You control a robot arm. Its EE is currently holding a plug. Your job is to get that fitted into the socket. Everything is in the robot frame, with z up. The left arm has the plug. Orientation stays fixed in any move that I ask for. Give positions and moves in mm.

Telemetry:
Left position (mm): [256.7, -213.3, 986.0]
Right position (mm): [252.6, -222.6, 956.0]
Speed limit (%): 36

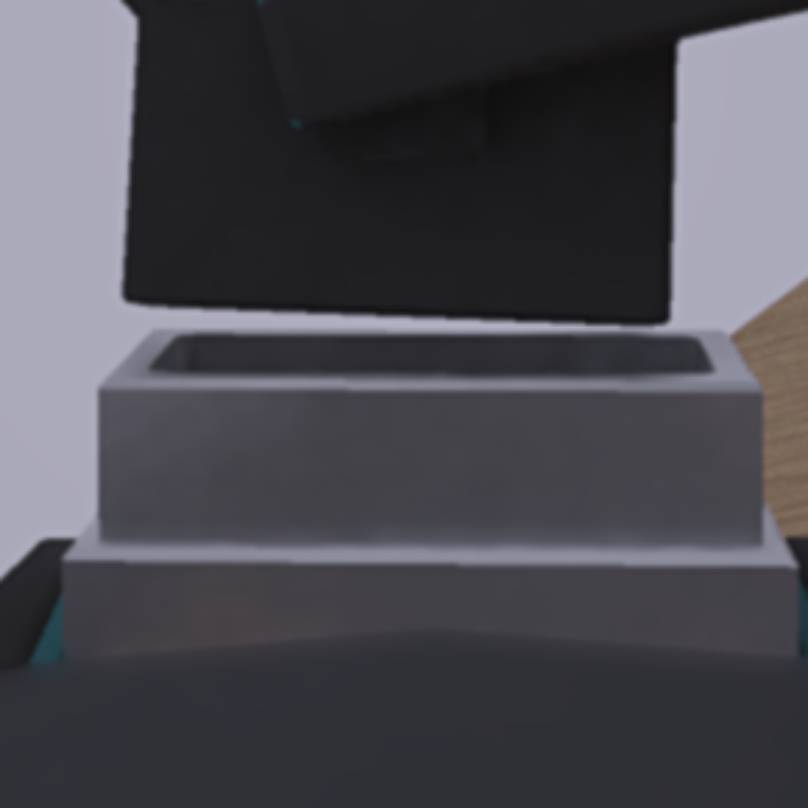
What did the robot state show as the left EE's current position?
[256.7, -213.3, 986.0]
